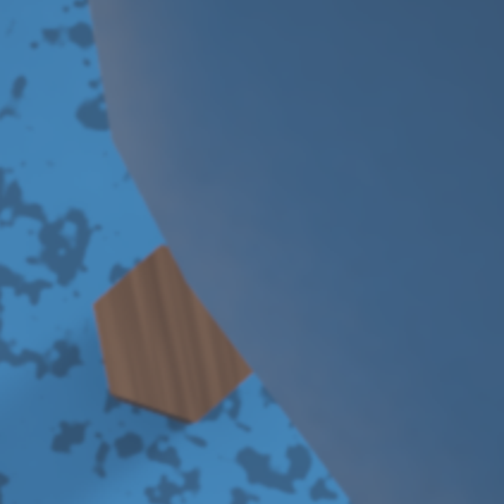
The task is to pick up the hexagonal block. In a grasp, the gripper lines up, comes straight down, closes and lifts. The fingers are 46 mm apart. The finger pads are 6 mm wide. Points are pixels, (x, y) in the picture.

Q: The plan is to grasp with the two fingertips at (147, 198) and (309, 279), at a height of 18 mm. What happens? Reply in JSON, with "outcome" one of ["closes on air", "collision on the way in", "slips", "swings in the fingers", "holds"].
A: {"outcome": "closes on air"}
